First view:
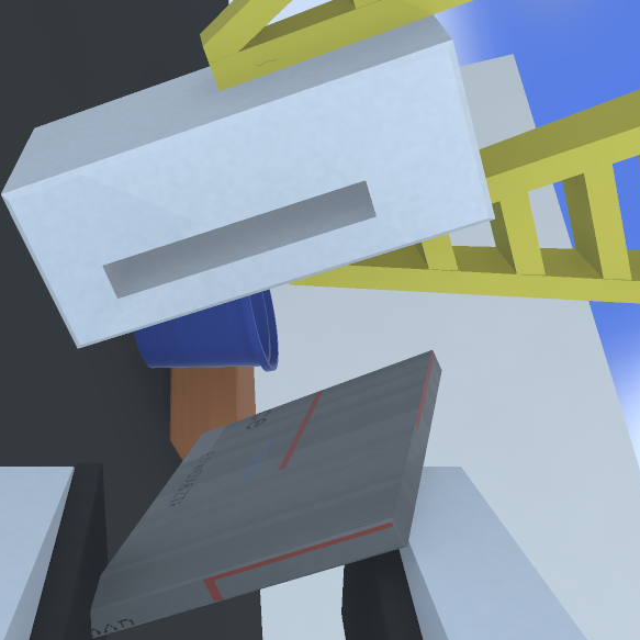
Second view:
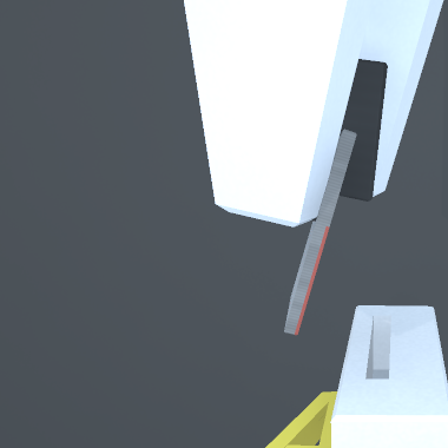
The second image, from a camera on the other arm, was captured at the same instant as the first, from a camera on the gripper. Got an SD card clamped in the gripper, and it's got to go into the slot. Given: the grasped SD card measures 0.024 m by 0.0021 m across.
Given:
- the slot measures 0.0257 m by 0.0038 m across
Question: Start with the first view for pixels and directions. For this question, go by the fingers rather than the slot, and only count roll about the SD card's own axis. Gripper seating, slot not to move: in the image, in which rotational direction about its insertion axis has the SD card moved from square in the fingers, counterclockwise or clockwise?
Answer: Counterclockwise

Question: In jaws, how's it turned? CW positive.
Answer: -26.5°

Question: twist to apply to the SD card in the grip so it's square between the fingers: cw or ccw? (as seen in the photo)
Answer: cw

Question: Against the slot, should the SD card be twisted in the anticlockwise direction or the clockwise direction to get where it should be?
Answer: clockwise

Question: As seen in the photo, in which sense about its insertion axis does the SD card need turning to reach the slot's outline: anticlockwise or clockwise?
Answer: clockwise

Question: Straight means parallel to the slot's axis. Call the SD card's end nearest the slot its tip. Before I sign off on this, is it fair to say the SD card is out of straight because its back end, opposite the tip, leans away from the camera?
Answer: No

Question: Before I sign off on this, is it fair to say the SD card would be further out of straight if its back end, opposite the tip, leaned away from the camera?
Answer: No

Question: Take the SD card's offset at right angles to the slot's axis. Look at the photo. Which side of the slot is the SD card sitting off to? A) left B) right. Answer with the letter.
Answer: B

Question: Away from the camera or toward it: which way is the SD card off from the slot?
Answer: away

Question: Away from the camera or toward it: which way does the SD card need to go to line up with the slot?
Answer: toward

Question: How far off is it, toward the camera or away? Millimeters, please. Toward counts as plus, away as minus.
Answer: -14 mm

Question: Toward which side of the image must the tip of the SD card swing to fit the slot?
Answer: Left

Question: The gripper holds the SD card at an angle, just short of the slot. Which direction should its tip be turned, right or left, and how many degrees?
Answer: Left, 14.0 degrees

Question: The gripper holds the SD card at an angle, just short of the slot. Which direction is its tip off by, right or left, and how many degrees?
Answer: Right, 14.0 degrees
